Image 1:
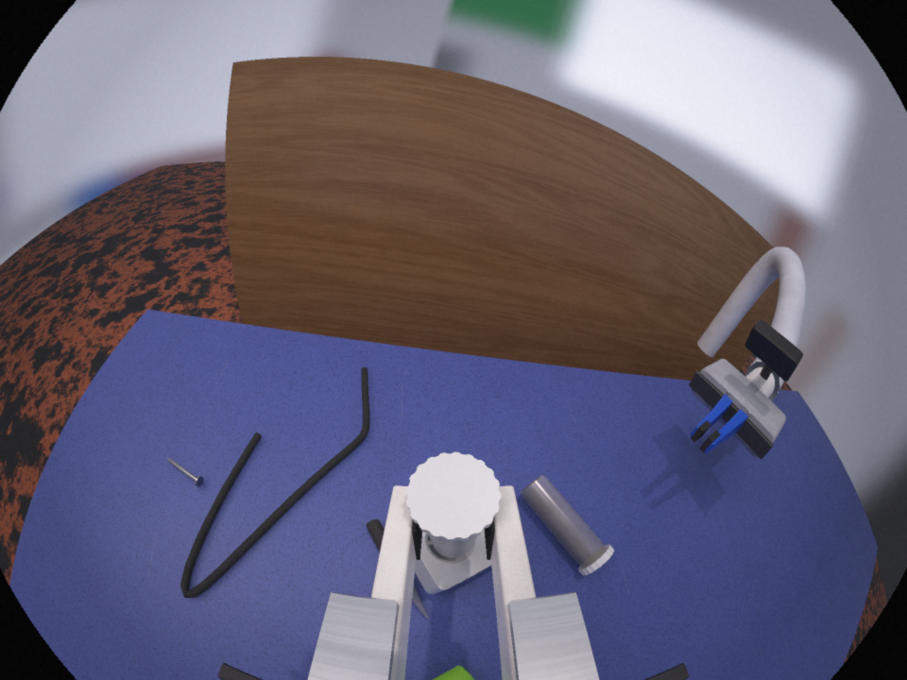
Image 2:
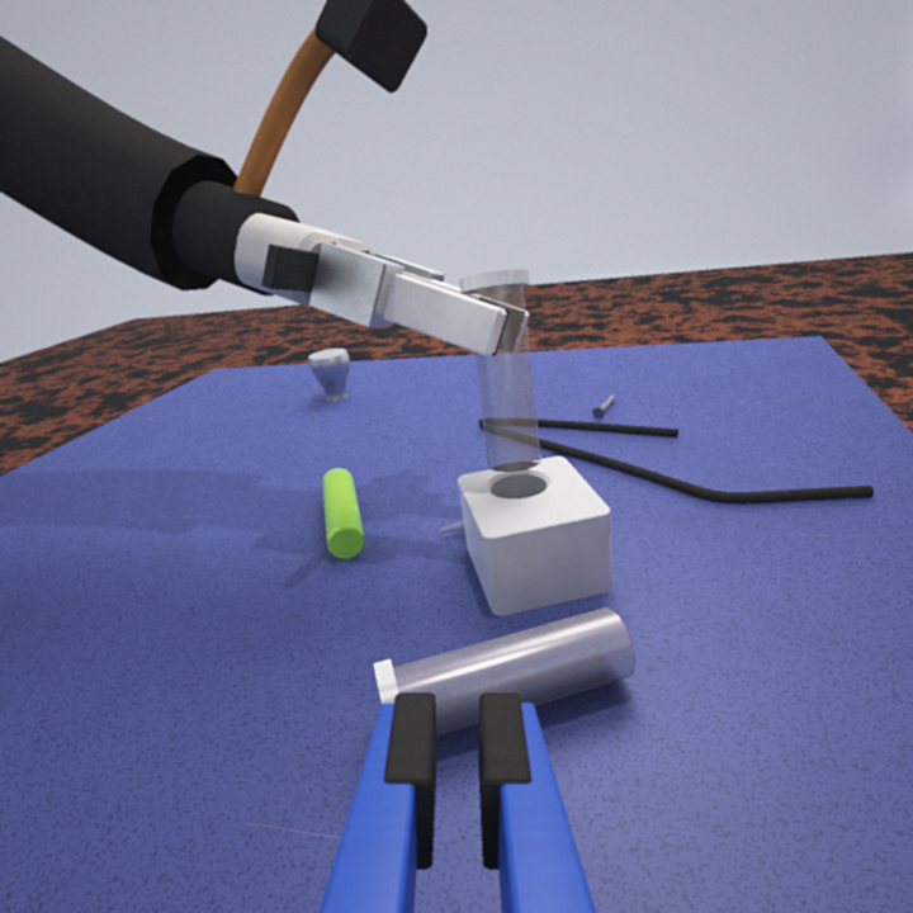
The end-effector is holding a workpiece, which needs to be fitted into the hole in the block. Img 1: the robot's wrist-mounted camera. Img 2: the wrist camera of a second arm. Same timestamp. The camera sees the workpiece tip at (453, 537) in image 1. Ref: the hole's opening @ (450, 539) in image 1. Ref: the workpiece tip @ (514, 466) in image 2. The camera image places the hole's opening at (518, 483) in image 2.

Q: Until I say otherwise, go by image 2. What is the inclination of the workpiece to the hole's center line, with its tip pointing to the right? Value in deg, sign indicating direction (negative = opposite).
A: 1

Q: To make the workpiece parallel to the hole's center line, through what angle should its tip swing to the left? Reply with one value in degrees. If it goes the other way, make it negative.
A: 1

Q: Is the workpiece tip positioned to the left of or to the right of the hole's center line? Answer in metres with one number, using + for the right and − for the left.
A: -0.0009

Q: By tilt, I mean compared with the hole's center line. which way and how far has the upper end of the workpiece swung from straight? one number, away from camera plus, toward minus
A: +14°

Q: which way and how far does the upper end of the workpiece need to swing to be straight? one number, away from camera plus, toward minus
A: -14°
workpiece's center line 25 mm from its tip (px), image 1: (453, 530)
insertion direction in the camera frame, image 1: [-0.24, 0.75, 0.62]
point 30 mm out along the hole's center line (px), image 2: (513, 429)
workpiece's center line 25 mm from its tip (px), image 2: (509, 418)
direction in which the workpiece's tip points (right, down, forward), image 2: [0.13, 0.98, 0.18]
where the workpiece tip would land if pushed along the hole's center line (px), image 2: (516, 483)
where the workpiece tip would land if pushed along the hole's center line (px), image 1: (450, 541)

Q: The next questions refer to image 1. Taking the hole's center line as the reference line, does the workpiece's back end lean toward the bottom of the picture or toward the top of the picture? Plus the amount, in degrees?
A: 5° down

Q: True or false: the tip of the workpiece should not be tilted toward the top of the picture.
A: True
